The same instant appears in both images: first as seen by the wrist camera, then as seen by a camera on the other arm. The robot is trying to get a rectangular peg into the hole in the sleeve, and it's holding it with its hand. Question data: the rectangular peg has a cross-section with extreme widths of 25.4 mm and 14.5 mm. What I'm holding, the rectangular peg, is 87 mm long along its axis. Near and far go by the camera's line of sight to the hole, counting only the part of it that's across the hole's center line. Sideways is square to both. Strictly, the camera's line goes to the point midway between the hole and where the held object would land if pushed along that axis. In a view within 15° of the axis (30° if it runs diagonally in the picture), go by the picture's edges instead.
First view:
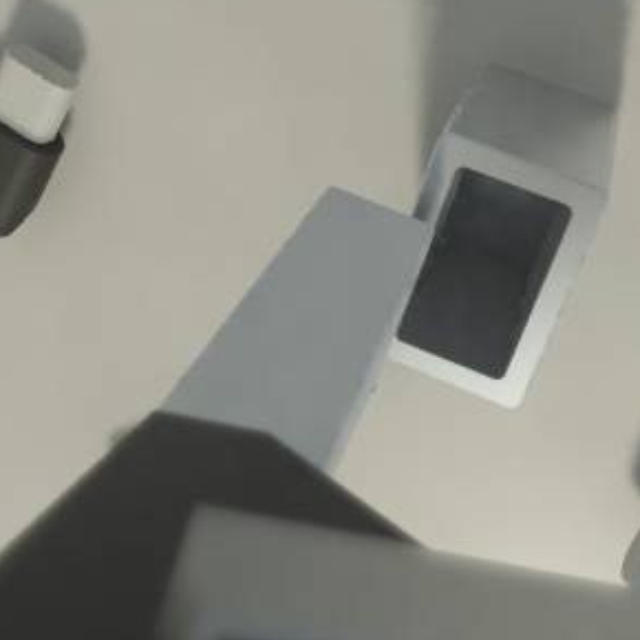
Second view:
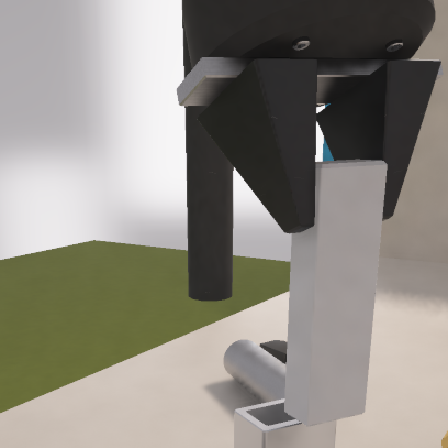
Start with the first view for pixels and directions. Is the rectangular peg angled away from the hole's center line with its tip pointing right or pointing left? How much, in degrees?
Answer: 0.0°
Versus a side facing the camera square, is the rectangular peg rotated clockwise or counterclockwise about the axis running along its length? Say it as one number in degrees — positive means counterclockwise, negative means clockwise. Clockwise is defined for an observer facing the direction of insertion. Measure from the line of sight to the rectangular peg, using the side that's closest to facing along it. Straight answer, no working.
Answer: +8.9
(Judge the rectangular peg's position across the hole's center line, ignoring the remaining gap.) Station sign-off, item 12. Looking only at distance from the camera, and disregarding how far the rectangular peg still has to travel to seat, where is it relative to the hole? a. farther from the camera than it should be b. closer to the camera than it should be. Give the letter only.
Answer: a
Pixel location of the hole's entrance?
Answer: (480, 275)
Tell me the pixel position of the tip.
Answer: (352, 287)
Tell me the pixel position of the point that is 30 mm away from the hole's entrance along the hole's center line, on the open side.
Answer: (443, 381)
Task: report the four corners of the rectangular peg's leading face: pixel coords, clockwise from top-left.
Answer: (335, 190), (428, 227), (369, 380), (282, 343)
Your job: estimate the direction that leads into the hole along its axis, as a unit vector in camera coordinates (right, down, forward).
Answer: [0.30, -0.30, 0.90]
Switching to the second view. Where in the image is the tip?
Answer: (324, 414)
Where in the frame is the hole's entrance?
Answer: (285, 411)
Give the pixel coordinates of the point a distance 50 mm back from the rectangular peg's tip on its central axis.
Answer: (333, 277)
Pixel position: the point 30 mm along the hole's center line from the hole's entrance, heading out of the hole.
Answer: (288, 335)
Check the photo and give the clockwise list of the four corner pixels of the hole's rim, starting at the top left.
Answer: (244, 411), (301, 398), (326, 412), (267, 426)
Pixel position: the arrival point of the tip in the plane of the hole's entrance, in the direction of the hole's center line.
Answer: (323, 422)
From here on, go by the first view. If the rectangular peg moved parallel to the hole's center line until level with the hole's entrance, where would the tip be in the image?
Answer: (358, 277)
